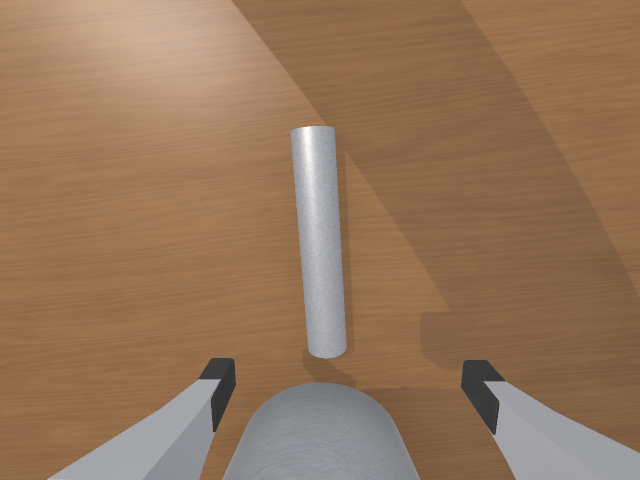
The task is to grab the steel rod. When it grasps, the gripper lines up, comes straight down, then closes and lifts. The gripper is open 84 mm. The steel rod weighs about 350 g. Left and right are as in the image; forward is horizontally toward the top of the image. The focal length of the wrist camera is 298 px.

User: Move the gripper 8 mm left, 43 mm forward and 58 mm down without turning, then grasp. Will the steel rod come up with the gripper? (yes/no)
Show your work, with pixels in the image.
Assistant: Open fingertips: (248, 233) and (404, 233)
Their height above the table: 10 mm
Way in: clear.
The fingers overlap it by 13 mm from their tips.
Width at the pads: 21 mm
Once gripped, the pads press on it head-on.
Weight: about 350 g
Center of mass: (320, 246), 7 mm horizontally from the middle of where it's gripped
The pads can hold that.
Answer: yes

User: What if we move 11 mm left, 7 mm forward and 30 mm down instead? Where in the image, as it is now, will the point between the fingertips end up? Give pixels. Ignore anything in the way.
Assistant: (319, 318)

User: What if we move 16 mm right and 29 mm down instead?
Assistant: (377, 333)

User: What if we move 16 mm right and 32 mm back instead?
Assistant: (387, 445)

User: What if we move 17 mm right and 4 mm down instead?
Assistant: (391, 366)

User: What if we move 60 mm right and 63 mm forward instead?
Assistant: (532, 203)

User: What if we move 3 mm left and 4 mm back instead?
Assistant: (339, 381)

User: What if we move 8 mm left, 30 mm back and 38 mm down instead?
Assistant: (325, 378)

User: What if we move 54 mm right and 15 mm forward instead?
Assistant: (497, 336)
